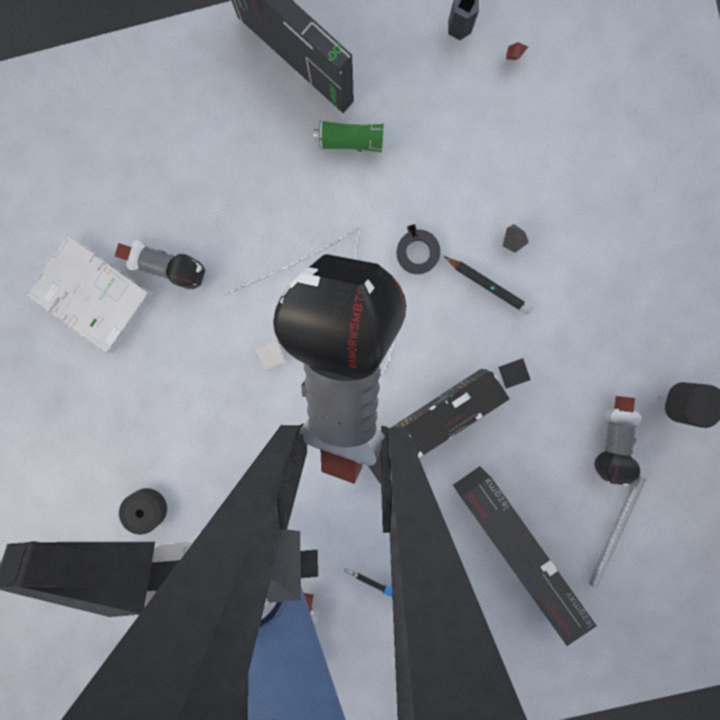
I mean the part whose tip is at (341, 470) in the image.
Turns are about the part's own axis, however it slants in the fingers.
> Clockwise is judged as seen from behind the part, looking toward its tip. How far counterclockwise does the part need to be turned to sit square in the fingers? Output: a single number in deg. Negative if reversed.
19.7
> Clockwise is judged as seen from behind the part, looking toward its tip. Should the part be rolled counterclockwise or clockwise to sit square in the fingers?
Counterclockwise
